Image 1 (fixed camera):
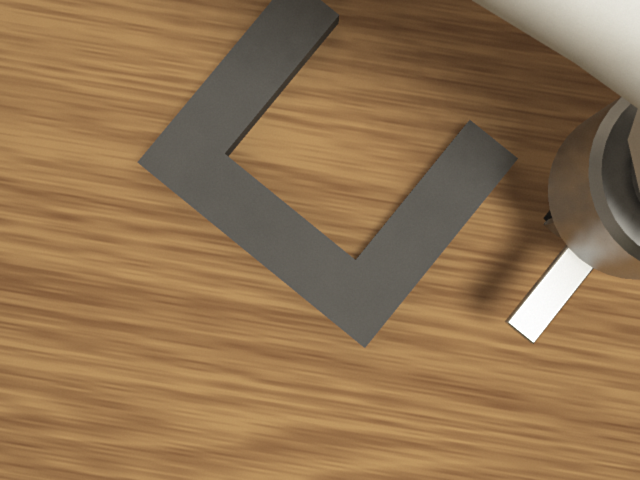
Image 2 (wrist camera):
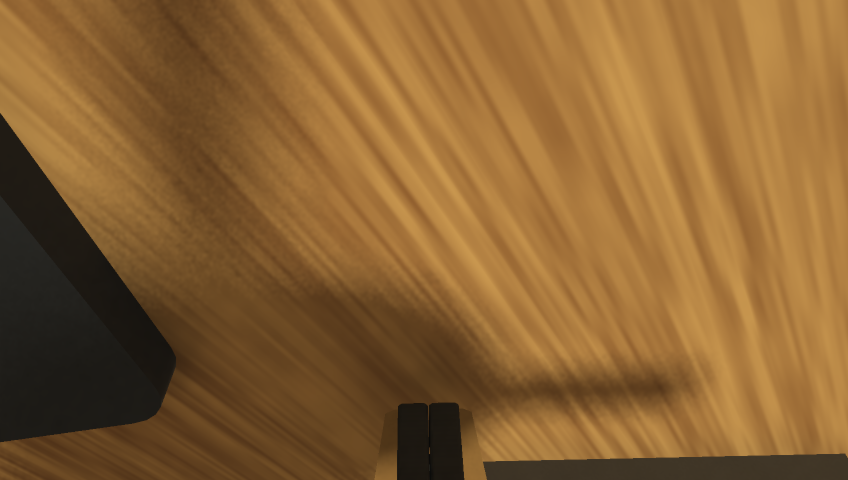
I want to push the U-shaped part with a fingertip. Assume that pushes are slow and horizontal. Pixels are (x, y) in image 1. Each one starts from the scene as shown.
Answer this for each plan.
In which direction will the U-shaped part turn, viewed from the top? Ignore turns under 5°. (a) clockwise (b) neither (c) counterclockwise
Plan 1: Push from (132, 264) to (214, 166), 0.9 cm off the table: a
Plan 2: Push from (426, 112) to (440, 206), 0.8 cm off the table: a
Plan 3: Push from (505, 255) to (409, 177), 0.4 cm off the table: c
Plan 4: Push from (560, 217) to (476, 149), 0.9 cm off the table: c
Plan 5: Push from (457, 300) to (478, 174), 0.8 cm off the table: c
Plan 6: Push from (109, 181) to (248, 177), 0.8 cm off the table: a
